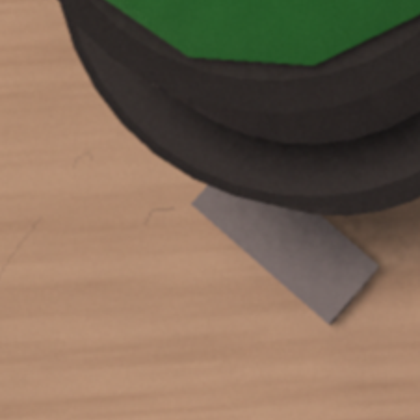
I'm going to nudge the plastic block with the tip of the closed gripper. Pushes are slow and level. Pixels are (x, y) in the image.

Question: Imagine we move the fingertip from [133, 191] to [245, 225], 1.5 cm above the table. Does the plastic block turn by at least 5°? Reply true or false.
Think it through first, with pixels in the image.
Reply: In the image, it goes mostly right.
The center of mass is at [288, 239].
The push's line passes through the center of mass.
Pushing right, through the center of mass, slides it with almost no turn.
Answer: false
